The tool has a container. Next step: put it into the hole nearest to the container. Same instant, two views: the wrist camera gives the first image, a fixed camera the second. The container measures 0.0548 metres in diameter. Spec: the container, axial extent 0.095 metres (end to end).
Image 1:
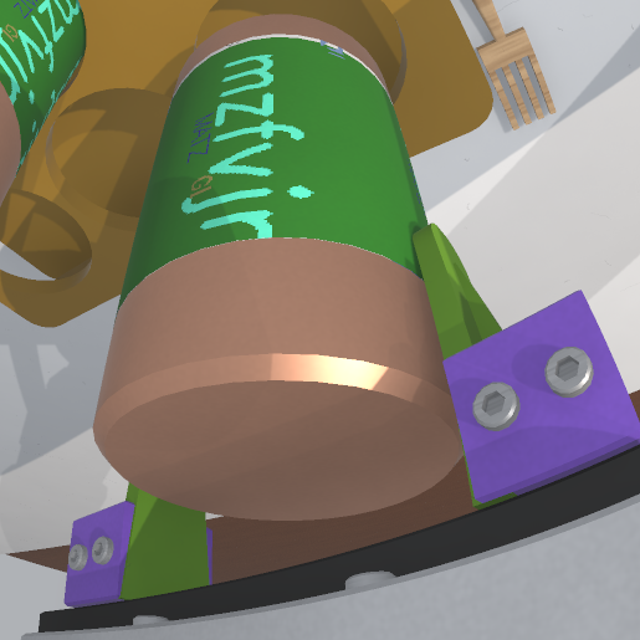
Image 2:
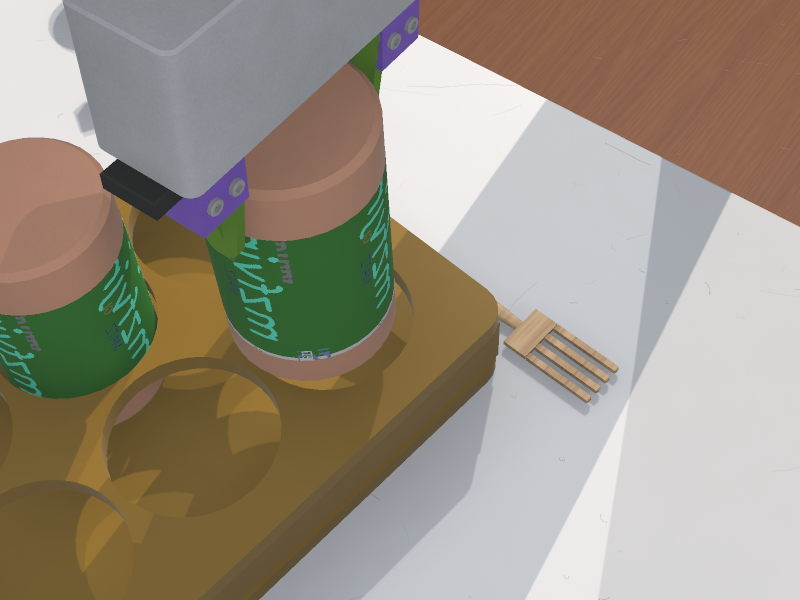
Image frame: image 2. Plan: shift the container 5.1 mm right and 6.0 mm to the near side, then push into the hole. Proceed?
Not yet. That move goes the wrong way. Shift the container 5.1 mm right and 6.0 mm to the far side. Then push it straight in.
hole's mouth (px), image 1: (300, 67)
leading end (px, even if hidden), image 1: (281, 108)
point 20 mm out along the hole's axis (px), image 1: (303, 103)
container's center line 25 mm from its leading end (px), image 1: (282, 165)
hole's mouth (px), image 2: (328, 315)
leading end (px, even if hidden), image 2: (312, 311)
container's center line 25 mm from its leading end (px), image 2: (305, 267)
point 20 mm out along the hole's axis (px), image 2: (323, 282)
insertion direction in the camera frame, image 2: [0.04, 0.55, 0.83]
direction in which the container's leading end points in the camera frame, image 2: [0.04, 0.55, 0.83]
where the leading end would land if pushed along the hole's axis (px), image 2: (316, 332)
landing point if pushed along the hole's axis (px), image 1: (280, 85)
